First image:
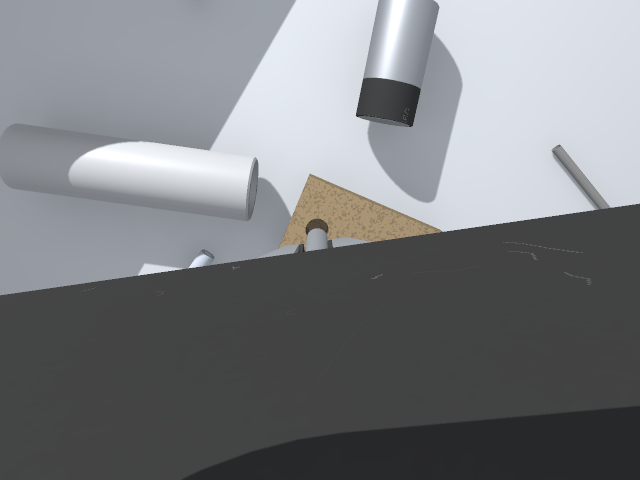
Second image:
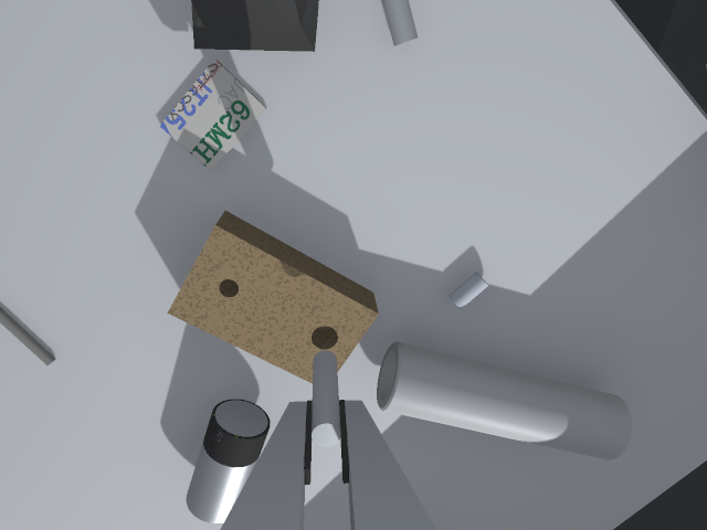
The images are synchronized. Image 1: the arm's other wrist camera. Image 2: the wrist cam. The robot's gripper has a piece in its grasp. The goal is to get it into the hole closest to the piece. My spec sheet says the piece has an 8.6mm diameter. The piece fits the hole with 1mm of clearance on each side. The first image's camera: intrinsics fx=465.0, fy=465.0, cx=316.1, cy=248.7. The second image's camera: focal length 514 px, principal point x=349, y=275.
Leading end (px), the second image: x=325, y=360
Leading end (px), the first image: x=317, y=238
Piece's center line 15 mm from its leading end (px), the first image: x=317, y=245
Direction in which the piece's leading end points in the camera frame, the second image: [-0.05, -0.38, 0.92]
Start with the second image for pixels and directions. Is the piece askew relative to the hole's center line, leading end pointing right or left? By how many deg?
0°
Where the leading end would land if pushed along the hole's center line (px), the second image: x=324, y=336
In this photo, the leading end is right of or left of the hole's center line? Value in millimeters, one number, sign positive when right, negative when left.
0
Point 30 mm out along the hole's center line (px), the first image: x=317, y=243
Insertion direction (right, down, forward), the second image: [-0.05, -0.38, 0.92]
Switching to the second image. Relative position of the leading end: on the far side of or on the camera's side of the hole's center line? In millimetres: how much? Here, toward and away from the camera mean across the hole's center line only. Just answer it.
0 mm
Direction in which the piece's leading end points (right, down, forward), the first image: [0.00, -0.21, 0.98]
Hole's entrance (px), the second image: x=324, y=337
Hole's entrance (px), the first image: x=317, y=230
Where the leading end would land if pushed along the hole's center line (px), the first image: x=317, y=231
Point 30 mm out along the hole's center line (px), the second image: x=325, y=380
